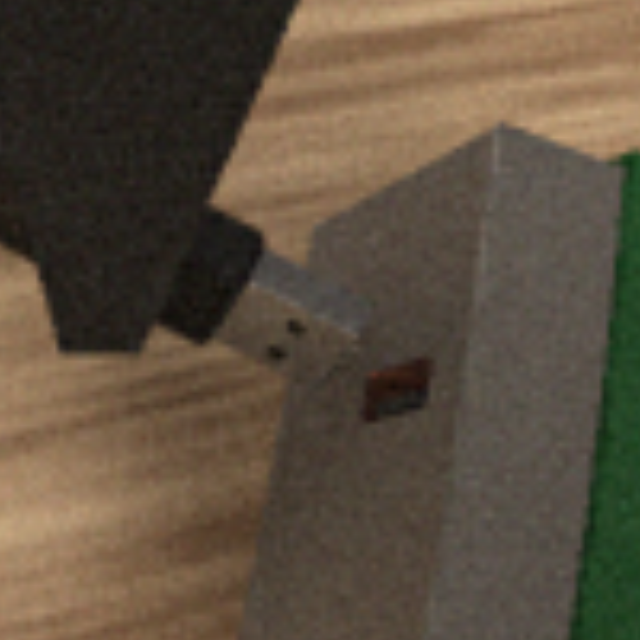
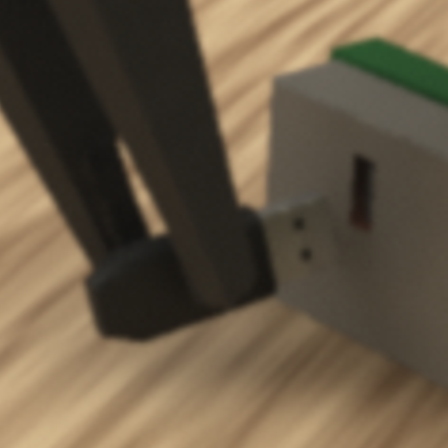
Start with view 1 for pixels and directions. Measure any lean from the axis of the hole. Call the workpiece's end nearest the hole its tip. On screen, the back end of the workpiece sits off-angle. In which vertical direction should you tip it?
Down
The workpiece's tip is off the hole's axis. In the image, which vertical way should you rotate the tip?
Up
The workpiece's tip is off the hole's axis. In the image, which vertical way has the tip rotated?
Down
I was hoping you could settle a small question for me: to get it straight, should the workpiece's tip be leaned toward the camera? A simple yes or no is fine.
No
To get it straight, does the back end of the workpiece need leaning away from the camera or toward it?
Toward the camera
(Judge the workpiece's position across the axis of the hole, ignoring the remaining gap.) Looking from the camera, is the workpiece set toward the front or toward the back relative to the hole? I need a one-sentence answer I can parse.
It is set toward the back.
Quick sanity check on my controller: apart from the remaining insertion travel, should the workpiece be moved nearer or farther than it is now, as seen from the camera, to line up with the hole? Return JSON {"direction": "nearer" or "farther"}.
{"direction": "nearer"}
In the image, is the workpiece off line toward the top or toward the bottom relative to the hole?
Toward the top
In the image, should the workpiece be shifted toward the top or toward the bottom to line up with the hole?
Toward the bottom
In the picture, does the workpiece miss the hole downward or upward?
It misses upward in the picture.
